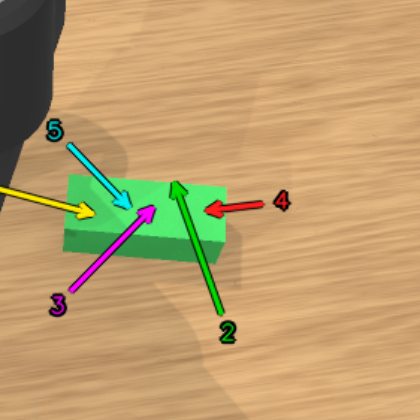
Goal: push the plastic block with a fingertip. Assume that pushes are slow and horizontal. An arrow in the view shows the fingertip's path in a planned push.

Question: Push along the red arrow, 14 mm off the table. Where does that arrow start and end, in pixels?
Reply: From (261, 204) to (208, 210)

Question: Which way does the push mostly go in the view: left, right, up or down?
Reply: left

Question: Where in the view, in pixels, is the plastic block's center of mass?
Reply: (143, 219)

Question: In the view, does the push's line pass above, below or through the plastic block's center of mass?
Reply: Through it

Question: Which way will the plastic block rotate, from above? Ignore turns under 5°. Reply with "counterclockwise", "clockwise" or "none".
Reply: none
